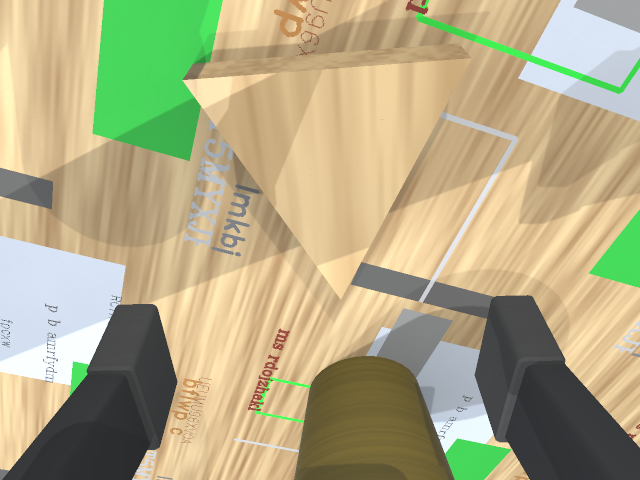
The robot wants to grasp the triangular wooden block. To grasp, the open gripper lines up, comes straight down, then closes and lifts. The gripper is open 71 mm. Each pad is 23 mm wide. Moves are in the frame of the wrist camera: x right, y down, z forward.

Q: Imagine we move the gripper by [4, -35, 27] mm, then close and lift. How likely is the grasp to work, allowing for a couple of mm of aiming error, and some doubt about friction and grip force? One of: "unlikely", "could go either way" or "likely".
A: likely
